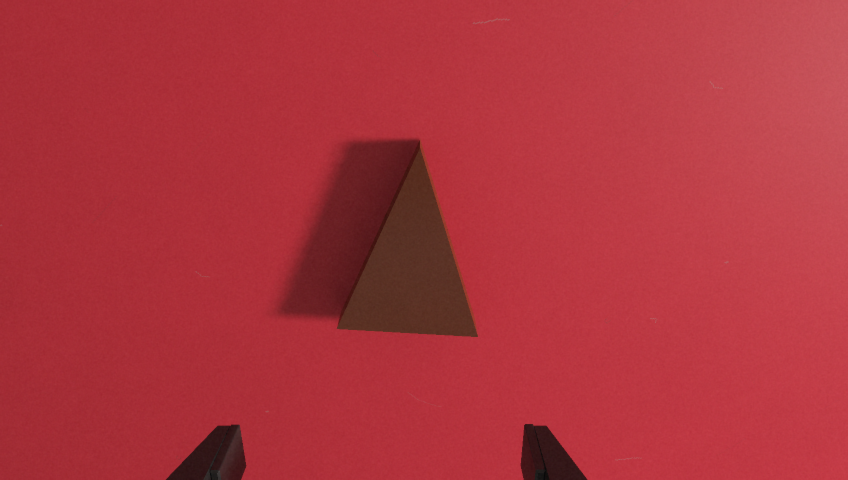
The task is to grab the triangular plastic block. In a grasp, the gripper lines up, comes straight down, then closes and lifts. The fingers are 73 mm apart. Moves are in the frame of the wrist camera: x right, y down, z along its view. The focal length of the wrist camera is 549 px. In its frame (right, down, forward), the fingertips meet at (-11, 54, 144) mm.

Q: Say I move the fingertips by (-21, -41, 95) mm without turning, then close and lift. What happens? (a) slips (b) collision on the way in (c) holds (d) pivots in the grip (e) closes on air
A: b

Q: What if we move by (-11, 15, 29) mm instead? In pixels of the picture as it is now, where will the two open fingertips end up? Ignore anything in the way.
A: (237, 457) and (469, 457)

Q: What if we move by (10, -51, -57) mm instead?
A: (190, 259) and (651, 259)

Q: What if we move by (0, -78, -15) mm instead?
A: (222, 137) and (533, 137)

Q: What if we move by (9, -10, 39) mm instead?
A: (309, 372) and (528, 372)

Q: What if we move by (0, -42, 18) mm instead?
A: (264, 278) and (510, 278)

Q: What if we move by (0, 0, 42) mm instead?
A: (284, 398) and (500, 398)
